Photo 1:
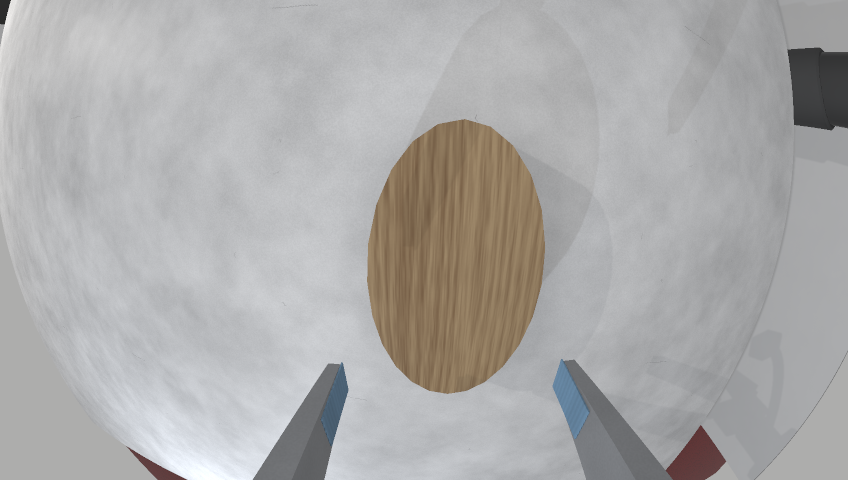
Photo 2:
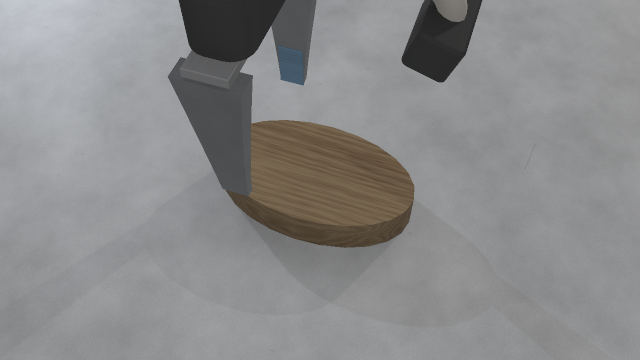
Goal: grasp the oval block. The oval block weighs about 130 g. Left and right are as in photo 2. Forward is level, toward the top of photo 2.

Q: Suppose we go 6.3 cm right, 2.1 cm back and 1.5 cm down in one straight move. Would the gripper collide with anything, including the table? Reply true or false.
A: false
